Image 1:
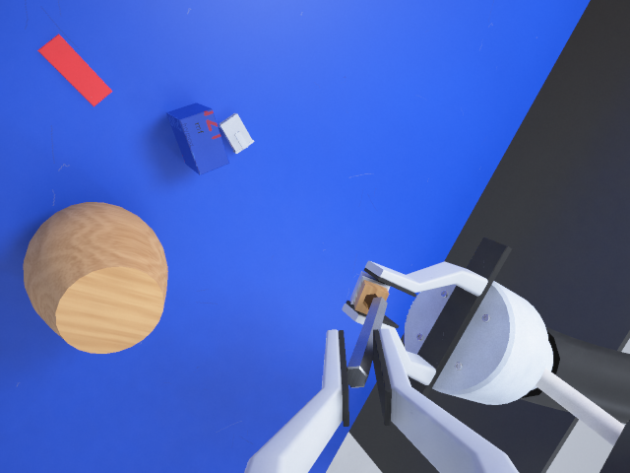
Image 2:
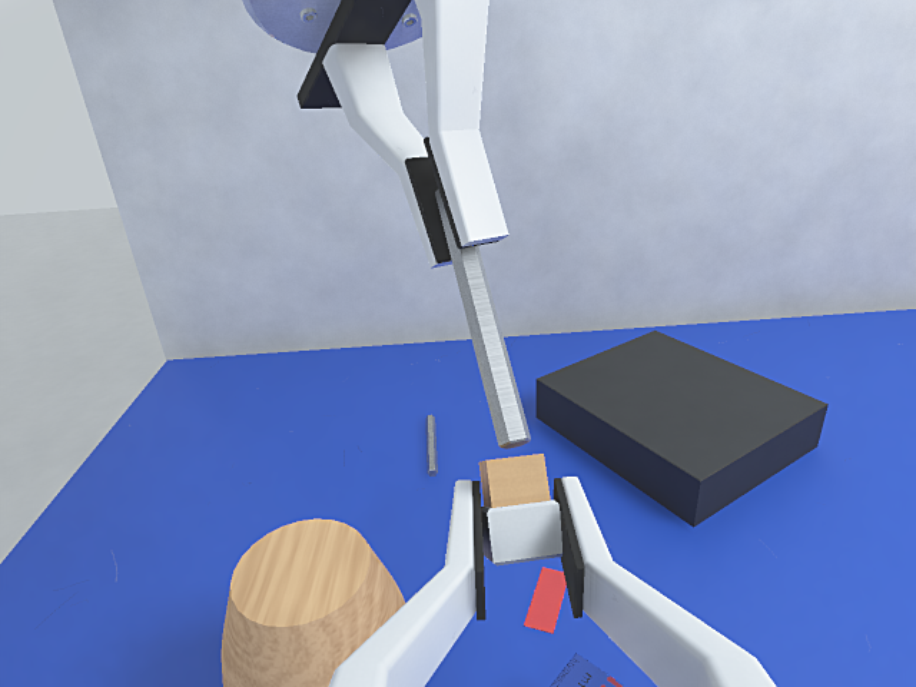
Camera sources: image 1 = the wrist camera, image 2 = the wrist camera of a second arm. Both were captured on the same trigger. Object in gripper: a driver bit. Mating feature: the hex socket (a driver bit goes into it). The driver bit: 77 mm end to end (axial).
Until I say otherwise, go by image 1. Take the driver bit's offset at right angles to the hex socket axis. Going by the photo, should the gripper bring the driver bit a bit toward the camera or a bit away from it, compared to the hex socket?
A bit toward the camera, 1 mm.
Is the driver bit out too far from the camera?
Yes
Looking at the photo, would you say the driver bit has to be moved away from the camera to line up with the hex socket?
No
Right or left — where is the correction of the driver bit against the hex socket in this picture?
Left
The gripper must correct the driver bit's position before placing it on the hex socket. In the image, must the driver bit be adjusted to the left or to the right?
To the left
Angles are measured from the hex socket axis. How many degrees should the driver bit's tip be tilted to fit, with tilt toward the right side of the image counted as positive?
-10.6°
